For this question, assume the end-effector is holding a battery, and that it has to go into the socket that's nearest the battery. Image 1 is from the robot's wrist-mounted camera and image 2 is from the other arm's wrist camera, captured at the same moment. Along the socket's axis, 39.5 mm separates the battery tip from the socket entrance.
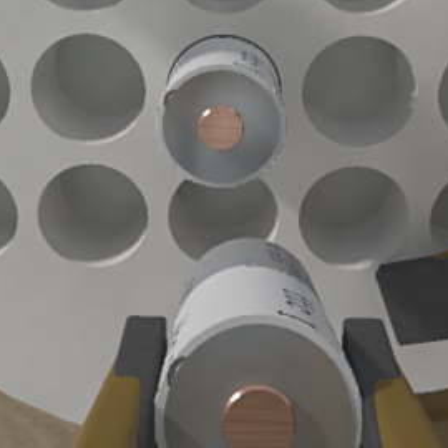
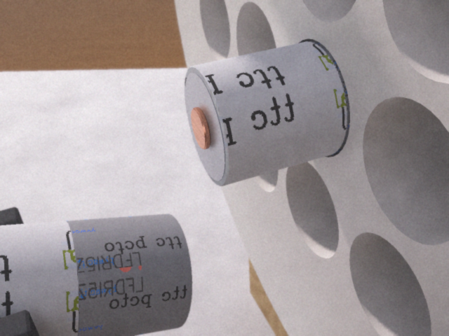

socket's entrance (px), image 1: (223, 217)
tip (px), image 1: (248, 306)
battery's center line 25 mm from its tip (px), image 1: (252, 351)
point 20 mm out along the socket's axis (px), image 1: (221, 257)
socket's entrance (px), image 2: (310, 208)
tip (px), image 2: (172, 269)
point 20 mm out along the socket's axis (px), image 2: (240, 230)
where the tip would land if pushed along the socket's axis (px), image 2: (321, 220)
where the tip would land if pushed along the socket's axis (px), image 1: (246, 217)
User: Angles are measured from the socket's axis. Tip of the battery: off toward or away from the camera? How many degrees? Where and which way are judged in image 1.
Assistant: Away, 16°
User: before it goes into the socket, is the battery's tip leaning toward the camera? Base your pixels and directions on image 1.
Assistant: no
